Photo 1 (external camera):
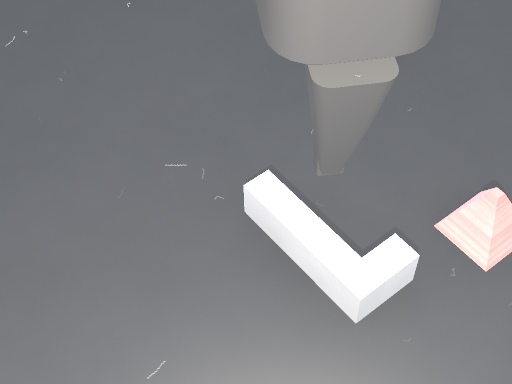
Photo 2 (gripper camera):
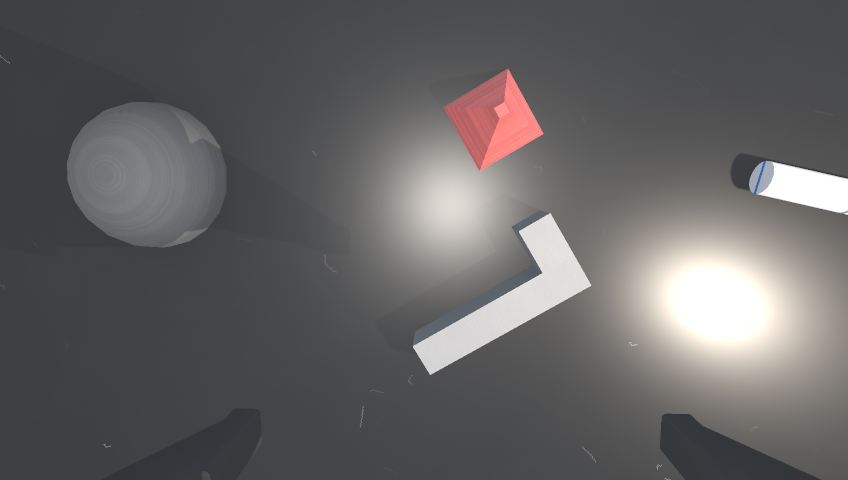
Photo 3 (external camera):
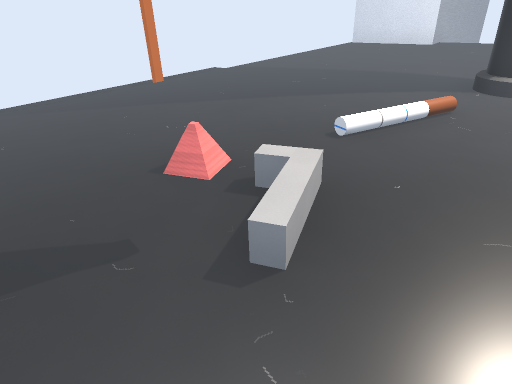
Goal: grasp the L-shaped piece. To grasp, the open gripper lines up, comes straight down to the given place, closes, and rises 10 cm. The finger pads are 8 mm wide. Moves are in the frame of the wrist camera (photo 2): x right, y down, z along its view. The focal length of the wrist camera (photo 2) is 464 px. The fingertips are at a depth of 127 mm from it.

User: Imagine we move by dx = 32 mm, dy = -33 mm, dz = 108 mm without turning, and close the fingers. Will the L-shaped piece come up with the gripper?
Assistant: Yes.

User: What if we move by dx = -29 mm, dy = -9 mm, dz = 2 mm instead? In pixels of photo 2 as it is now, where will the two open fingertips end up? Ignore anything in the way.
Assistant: [161, 393] and [549, 397]

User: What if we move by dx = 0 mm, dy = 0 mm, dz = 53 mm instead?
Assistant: [308, 372] and [589, 374]

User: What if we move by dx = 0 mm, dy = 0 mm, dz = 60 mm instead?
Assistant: [313, 367] and [583, 369]

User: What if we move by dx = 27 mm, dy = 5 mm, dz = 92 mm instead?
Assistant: [386, 360] and [618, 361]

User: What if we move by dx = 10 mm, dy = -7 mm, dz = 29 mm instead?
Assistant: [321, 372] and [645, 375]

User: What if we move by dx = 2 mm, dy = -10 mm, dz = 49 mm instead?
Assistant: [311, 349] and [598, 351]

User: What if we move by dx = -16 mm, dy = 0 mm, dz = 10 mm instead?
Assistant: [220, 412] and [587, 417]
